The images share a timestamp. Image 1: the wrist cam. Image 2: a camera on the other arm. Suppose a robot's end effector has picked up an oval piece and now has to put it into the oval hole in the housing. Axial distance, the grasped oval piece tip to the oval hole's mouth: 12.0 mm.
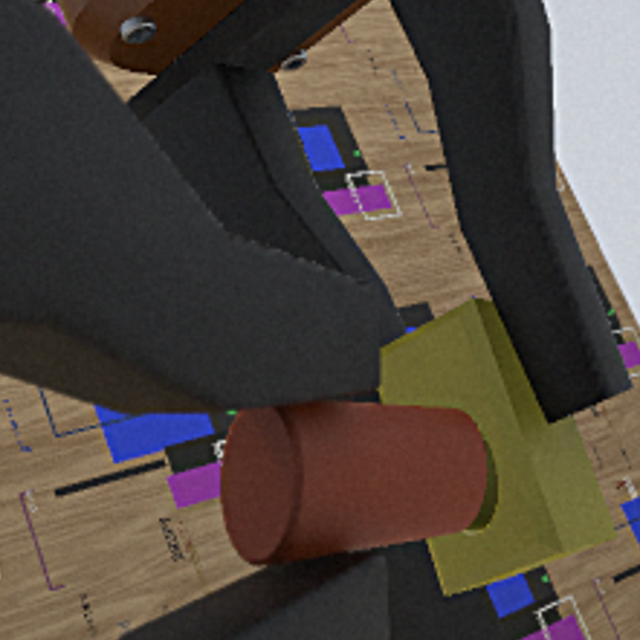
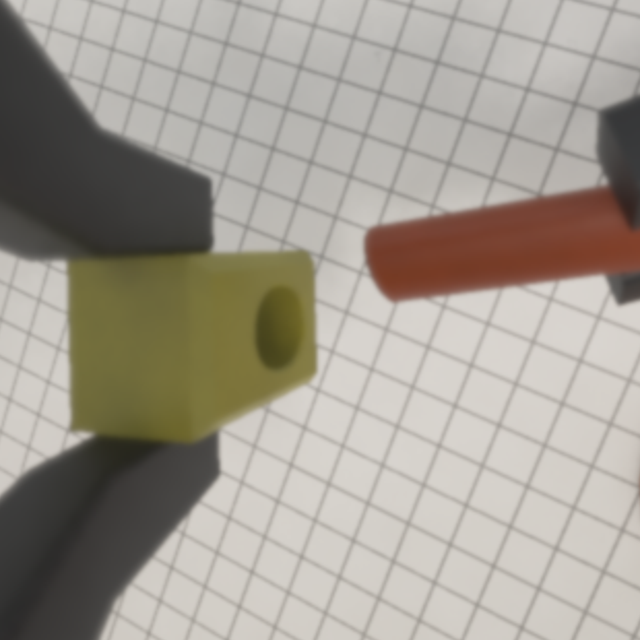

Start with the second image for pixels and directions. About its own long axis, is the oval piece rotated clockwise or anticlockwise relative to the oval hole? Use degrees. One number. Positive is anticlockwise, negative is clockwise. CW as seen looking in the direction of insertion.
-22.1
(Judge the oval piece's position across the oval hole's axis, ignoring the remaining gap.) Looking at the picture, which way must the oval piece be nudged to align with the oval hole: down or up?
Down
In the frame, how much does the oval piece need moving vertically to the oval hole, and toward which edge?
7 mm, toward the bottom edge
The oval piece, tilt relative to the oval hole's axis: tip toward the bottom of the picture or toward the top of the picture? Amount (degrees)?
Down, 7.7°
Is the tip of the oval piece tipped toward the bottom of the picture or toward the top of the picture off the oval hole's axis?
Down
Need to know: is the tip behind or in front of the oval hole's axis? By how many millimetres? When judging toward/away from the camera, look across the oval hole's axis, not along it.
Behind, 1 mm
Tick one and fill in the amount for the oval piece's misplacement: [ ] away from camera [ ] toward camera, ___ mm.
Away from camera, 1 mm
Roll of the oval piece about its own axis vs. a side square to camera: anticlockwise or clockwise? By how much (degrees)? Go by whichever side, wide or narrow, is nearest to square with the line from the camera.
Clockwise, 22.3°
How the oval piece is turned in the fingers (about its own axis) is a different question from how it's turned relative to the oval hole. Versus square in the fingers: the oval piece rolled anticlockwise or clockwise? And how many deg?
Clockwise, 0.6°
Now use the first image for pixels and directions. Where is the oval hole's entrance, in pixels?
[458, 470]
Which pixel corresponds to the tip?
[454, 470]
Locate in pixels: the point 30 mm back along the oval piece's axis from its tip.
[300, 478]
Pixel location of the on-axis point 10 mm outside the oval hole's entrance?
[411, 475]
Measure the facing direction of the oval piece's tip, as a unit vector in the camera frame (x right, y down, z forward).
[0.46, 0.09, 0.88]
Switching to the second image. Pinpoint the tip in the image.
[380, 265]
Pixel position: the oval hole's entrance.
[282, 327]
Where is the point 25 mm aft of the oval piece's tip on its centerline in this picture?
[607, 230]
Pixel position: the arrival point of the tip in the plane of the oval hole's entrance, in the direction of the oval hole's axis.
[286, 267]
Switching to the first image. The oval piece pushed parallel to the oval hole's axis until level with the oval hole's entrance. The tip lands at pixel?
[510, 464]
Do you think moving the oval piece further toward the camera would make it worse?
Yes
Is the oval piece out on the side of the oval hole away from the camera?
No
